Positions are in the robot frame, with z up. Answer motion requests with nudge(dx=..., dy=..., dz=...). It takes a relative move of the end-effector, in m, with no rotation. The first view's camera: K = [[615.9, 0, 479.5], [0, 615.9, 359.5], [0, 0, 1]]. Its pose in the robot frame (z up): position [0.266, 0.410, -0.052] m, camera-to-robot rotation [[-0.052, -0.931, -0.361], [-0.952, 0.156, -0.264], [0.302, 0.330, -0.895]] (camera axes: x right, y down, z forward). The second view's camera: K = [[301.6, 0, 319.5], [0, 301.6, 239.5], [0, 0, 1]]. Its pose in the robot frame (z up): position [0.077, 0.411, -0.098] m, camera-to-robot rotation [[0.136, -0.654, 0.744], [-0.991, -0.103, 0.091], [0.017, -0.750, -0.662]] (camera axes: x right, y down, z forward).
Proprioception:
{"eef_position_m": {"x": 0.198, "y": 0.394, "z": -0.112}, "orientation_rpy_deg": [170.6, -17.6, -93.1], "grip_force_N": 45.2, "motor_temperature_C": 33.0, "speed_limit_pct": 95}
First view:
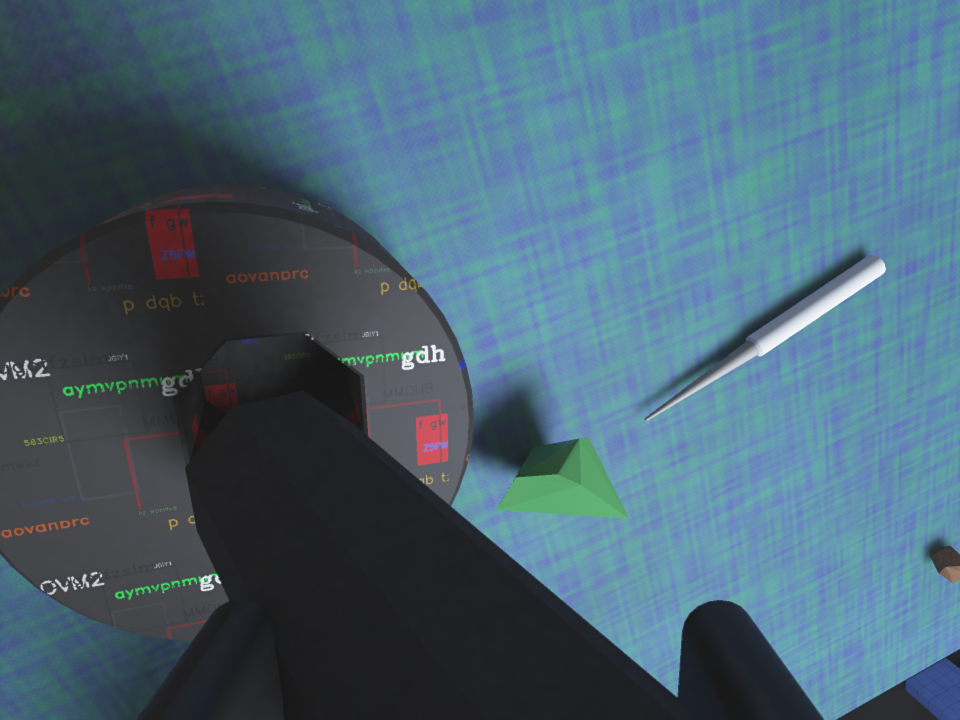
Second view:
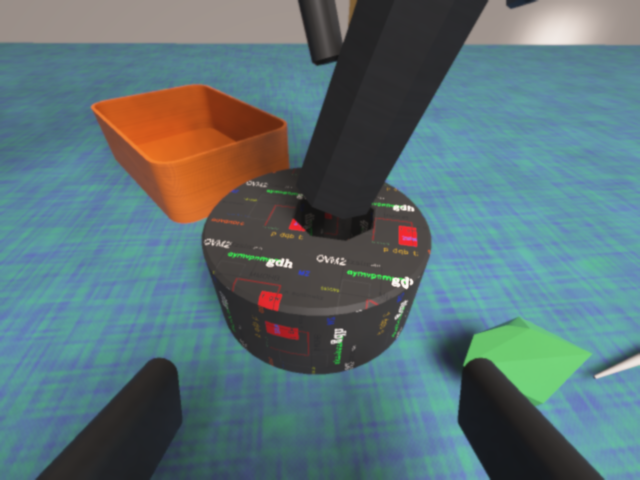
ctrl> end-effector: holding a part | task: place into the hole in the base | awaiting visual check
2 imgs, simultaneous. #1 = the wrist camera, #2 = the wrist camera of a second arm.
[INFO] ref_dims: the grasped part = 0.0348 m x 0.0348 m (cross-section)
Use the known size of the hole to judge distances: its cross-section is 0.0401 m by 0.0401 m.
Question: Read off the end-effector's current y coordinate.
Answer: 0.394 m
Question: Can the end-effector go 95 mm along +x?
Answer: nudge(dx=0.095, dy=0.000, dz=0.000)
